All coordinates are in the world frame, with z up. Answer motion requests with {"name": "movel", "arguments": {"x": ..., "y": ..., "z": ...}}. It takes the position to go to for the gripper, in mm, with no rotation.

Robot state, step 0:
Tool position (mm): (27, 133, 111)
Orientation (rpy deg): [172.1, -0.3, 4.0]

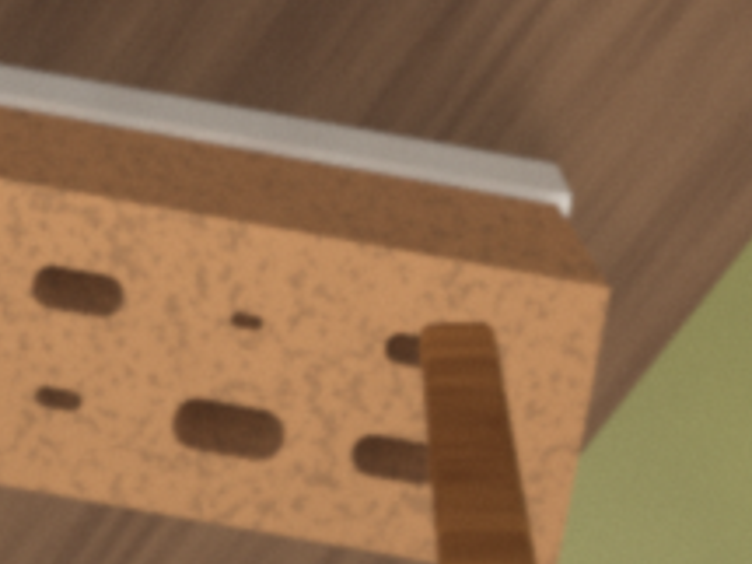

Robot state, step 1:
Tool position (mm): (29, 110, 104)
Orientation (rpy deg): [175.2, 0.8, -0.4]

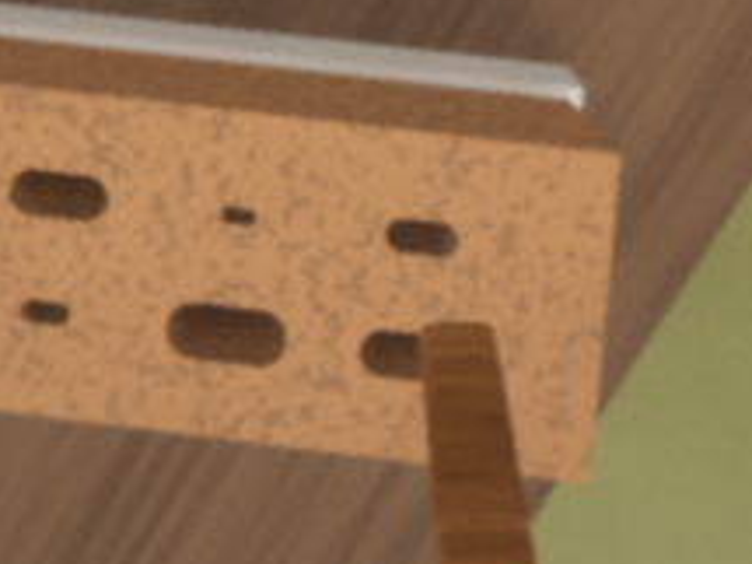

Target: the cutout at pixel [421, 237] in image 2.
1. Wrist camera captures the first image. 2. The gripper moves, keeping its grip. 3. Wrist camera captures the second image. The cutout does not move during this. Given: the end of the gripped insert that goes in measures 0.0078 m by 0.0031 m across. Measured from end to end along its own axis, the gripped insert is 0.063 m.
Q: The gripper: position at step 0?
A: (27, 133, 111)
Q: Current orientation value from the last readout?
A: [175.2, 0.8, -0.4]
